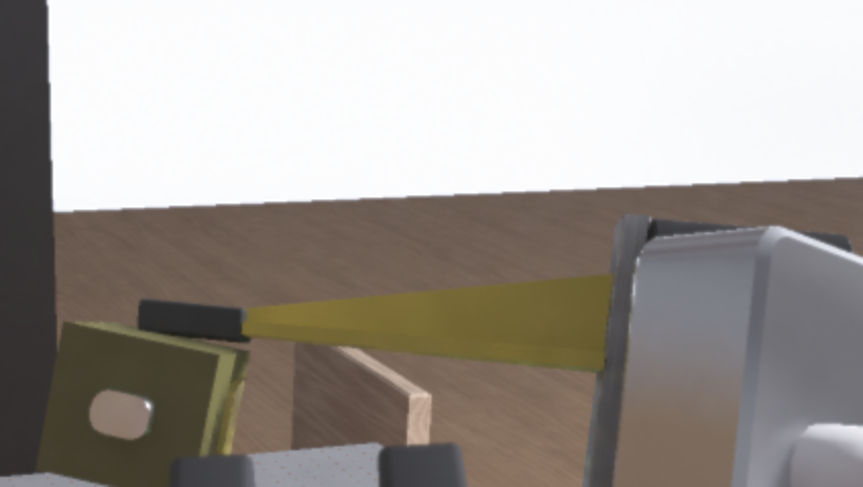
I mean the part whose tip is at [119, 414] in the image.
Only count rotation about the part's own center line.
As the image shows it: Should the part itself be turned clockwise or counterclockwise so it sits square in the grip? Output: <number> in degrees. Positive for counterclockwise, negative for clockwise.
6
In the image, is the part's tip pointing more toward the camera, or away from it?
toward
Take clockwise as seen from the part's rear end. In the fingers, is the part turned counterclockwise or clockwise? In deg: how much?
counterclockwise, 6°
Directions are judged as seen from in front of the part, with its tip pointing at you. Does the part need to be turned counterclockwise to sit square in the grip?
yes
